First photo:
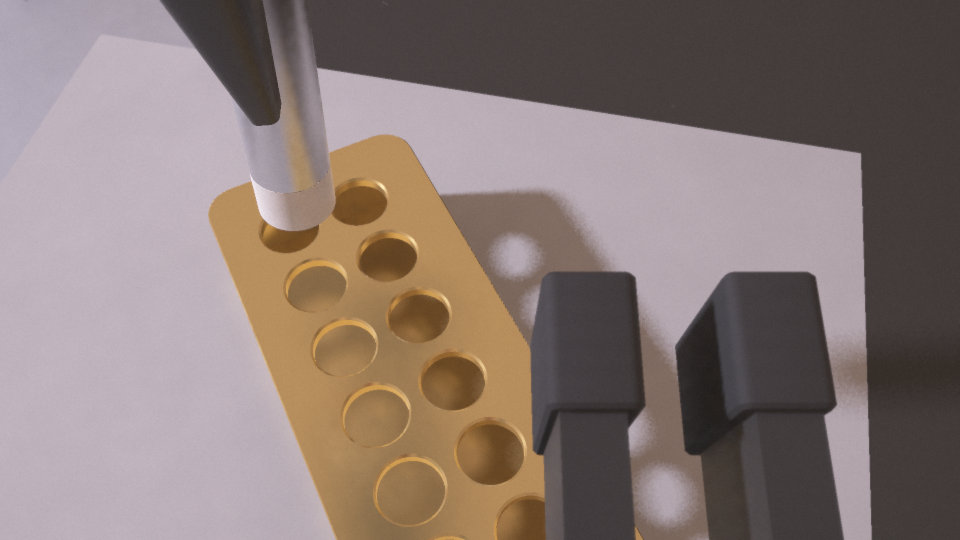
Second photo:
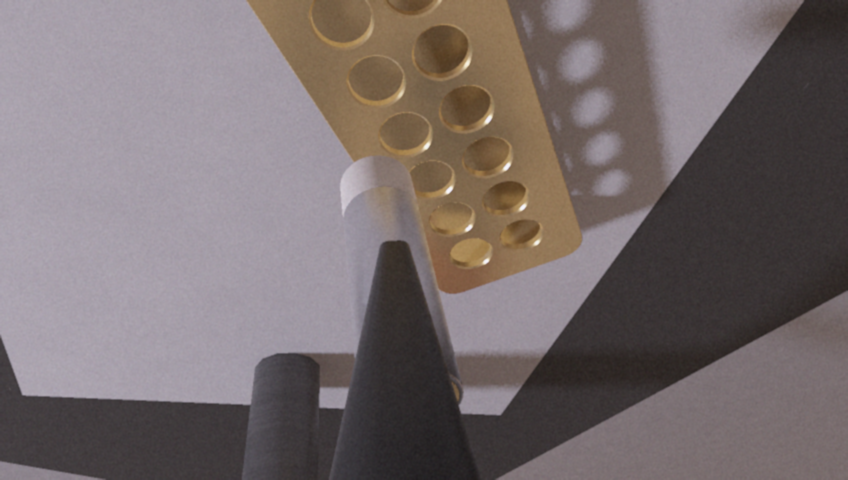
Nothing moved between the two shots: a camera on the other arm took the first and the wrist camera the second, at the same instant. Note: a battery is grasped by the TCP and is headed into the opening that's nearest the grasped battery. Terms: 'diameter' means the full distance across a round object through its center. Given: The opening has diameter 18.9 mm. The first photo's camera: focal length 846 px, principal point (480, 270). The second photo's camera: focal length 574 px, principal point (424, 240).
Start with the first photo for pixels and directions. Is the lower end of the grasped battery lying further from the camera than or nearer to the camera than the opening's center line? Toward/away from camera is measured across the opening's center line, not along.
further
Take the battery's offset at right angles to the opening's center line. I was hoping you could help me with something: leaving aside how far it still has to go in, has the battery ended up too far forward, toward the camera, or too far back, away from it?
back
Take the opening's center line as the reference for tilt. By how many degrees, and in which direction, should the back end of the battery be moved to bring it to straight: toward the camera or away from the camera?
3°, toward the camera
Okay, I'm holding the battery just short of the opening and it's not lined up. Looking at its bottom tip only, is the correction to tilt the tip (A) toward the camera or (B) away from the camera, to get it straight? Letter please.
B
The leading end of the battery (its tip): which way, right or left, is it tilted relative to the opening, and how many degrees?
Left, 4°
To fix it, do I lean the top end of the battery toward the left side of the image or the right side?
Left side
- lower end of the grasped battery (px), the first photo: (297, 202)
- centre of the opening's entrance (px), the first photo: (344, 346)
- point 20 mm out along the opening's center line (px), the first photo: (334, 312)
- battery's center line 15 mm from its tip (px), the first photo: (288, 158)
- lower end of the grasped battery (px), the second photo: (376, 185)
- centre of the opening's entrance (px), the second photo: (376, 82)
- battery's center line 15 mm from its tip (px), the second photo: (382, 221)
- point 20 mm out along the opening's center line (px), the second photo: (379, 115)
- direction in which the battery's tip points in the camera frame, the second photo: [-0.16, -0.65, 0.74]
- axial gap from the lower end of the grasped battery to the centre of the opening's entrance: 62.1 mm
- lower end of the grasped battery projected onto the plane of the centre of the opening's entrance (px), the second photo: (367, 65)
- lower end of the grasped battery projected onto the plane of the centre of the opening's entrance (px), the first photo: (335, 327)
